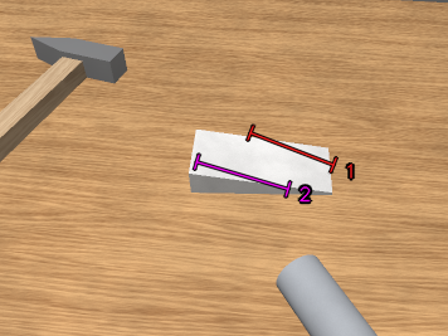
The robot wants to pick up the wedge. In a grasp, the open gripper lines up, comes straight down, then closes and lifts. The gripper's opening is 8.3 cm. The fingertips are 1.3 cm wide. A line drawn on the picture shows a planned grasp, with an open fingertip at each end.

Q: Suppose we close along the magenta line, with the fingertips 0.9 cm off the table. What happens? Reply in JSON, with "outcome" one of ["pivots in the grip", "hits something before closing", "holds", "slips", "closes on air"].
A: {"outcome": "hits something before closing"}
